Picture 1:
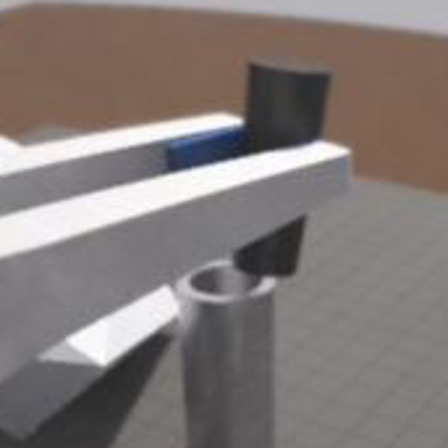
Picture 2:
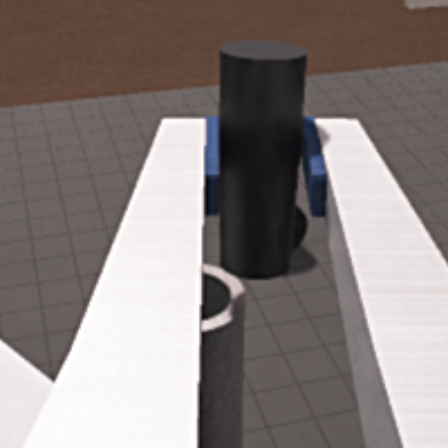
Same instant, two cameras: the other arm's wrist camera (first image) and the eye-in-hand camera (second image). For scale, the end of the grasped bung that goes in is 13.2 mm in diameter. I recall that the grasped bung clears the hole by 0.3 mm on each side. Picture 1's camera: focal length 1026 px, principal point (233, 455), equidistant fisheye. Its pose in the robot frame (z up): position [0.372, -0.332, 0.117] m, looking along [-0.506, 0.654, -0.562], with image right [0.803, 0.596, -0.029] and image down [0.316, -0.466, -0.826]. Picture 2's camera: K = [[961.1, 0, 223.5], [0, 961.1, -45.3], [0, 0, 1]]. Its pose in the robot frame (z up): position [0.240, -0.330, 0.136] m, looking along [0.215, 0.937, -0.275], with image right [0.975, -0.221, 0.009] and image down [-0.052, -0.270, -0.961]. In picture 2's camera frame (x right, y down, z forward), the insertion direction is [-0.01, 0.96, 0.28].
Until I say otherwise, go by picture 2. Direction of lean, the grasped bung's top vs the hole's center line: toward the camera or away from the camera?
away
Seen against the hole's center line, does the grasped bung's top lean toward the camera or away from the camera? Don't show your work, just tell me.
away
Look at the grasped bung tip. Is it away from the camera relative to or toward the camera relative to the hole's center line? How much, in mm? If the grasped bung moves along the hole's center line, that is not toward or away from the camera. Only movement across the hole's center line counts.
0 mm
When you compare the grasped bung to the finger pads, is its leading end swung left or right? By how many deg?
left, 2 degrees
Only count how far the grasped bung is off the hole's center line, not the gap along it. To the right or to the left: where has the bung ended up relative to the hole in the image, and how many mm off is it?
To the right, 11 mm
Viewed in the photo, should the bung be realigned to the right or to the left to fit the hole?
Left
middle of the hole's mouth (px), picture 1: (225, 280)
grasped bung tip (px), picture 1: (264, 266)
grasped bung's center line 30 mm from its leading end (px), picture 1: (285, 98)
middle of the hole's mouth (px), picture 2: (189, 295)
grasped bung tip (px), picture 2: (254, 264)
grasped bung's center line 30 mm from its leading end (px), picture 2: (262, 84)
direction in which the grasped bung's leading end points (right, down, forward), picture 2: [-0.04, 0.99, 0.12]
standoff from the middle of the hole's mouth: 6 mm
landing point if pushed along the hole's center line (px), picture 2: (254, 296)
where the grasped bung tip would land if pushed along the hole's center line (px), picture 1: (264, 297)
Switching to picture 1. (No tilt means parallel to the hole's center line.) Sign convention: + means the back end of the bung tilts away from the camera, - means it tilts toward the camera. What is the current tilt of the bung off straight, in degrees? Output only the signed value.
+5
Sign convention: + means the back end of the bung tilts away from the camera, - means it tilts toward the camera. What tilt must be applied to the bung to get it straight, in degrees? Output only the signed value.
-5
